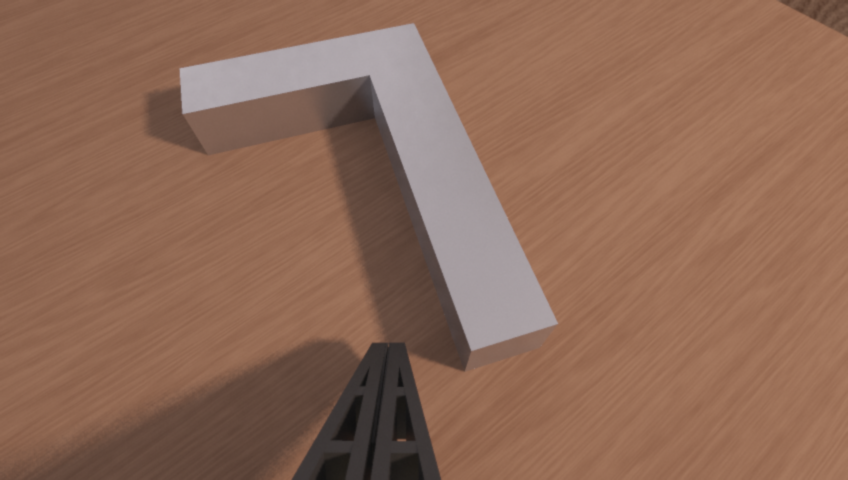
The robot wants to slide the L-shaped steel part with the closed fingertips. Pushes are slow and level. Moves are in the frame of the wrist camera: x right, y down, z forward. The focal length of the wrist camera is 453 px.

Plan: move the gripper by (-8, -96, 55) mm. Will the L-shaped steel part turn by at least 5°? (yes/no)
no

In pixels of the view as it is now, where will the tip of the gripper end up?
(379, 87)

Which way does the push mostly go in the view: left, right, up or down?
up

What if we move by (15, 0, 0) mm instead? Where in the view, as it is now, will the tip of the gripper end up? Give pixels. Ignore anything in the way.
(440, 356)

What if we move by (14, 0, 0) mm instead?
(435, 356)
